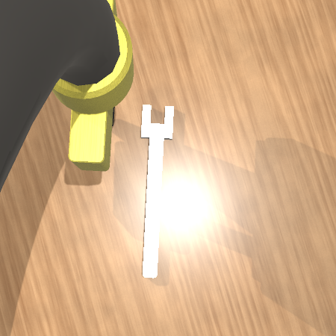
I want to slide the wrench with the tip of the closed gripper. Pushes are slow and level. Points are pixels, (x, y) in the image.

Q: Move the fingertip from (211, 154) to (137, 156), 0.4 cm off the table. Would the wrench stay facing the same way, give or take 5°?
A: No.
